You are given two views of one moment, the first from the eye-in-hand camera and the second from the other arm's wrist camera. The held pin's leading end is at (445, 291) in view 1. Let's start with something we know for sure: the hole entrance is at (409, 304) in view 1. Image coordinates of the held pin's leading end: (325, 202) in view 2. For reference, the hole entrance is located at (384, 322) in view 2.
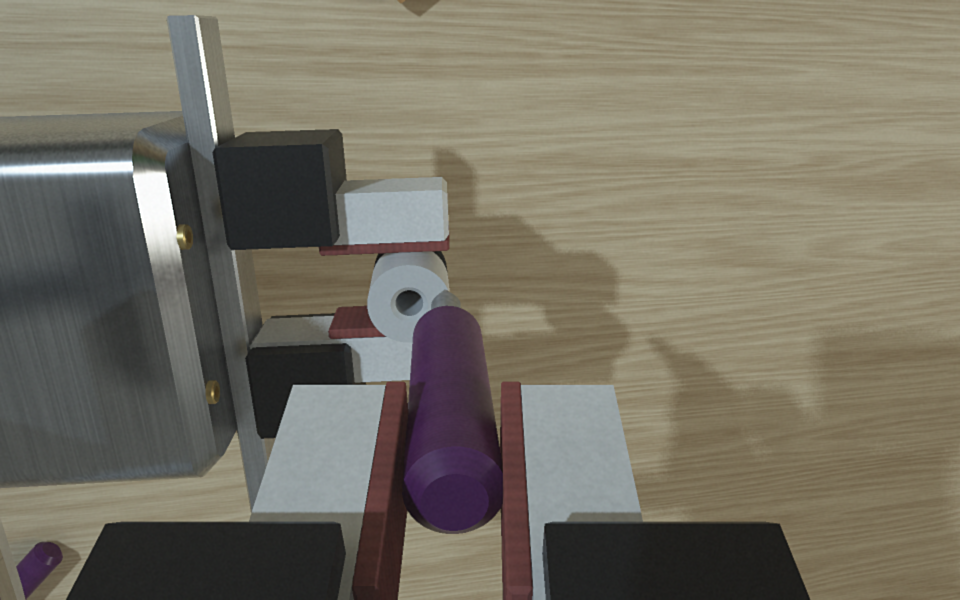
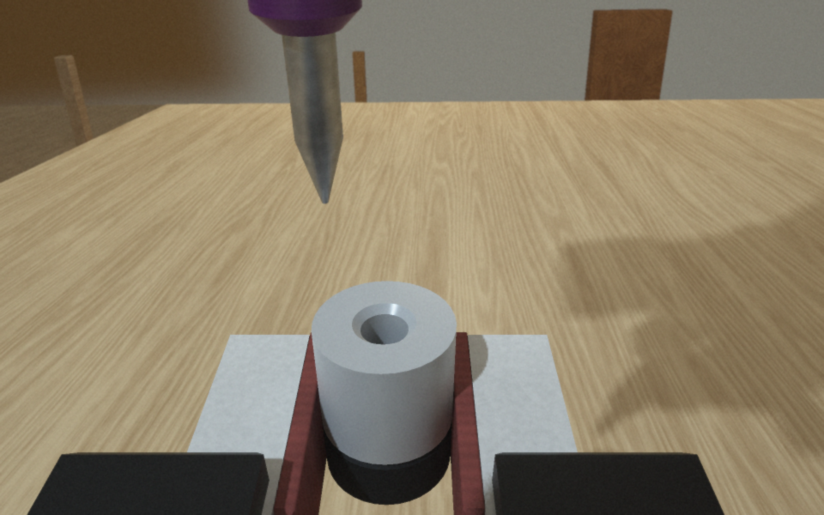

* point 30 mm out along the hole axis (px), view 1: (406, 368)
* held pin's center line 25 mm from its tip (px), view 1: (447, 345)
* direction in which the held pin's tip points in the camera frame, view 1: [-0.07, -0.35, 0.94]
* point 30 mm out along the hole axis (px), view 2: (375, 72)
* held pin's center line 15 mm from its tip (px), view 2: (313, 77)
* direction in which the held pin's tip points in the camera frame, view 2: [0.00, 0.83, 0.56]
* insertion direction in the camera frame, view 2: [0.00, 0.84, 0.55]
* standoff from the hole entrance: 12.4 mm
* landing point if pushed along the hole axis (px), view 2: (332, 286)
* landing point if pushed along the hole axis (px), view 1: (443, 270)
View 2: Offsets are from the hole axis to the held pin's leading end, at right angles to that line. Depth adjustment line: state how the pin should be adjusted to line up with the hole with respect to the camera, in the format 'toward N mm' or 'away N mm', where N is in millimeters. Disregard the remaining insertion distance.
toward 8.2 mm
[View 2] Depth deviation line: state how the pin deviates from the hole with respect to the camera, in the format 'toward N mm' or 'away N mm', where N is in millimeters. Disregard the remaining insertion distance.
away 8.2 mm
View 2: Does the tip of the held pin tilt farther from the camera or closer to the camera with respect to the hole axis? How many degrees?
1° farther
